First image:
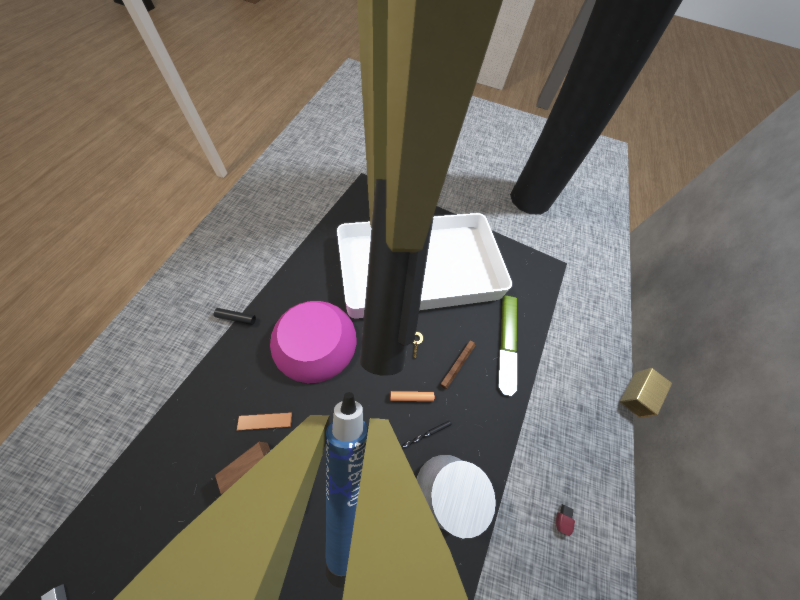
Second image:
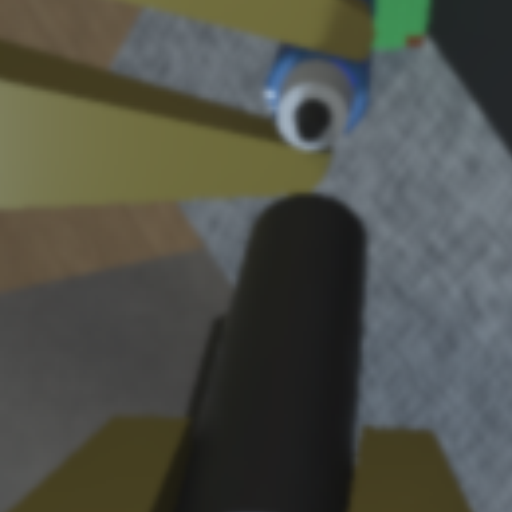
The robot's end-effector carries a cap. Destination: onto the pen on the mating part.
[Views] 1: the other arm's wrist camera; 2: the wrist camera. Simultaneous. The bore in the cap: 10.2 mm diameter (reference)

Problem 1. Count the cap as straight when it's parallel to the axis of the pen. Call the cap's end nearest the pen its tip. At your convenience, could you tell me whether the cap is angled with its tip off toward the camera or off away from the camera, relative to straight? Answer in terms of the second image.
Toward
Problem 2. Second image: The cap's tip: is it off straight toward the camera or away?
Toward, by 2.1°.
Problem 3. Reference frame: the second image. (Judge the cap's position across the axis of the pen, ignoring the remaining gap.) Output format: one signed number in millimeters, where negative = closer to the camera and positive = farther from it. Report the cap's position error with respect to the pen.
9.4
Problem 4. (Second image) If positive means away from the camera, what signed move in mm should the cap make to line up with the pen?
-9.4 mm
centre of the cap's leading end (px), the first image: [382, 363]
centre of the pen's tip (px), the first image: [348, 395]
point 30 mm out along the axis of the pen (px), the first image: [352, 298]
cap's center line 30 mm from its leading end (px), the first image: [394, 263]
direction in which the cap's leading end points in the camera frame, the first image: [-0.12, 0.93, 0.34]
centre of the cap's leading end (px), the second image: [308, 246]
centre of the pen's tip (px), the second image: [309, 132]
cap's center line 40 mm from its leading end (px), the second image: [266, 499]
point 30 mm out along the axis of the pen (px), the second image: [284, 252]
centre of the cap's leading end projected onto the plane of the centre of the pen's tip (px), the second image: [314, 209]
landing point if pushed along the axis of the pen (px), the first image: [380, 389]
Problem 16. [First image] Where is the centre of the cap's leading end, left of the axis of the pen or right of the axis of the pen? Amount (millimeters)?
right, 9.2 mm
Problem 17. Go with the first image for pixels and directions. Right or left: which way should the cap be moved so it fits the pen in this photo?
left
